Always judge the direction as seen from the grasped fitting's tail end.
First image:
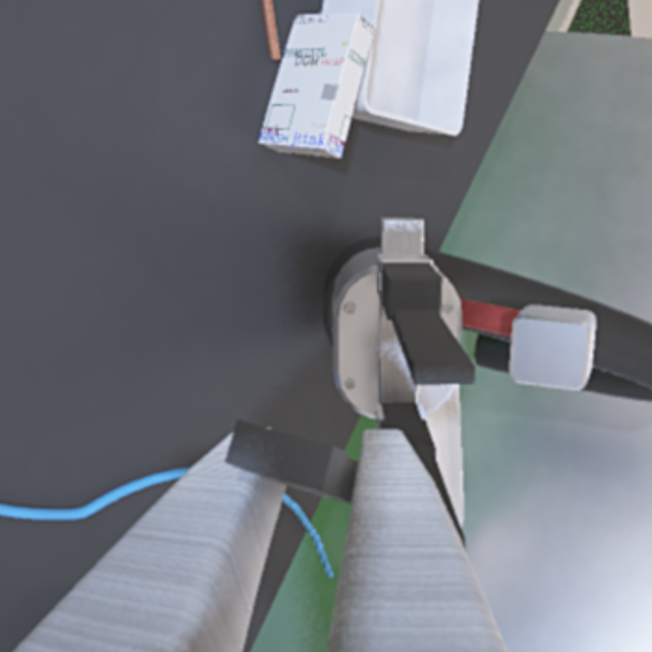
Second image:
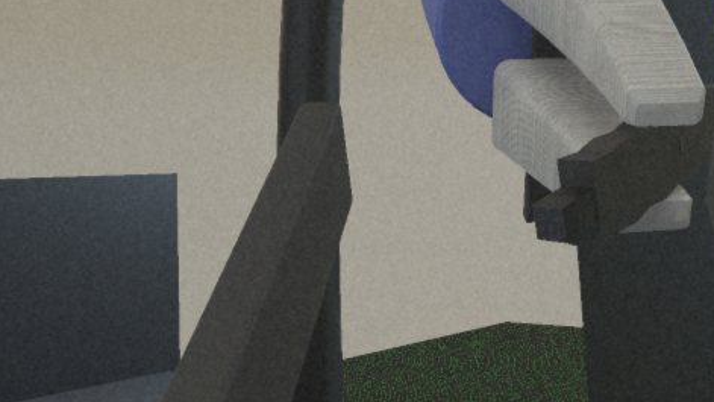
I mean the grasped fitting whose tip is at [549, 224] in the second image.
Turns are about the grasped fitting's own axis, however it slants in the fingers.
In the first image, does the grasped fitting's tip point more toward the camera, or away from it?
away

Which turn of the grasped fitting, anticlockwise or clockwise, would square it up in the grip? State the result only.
anticlockwise
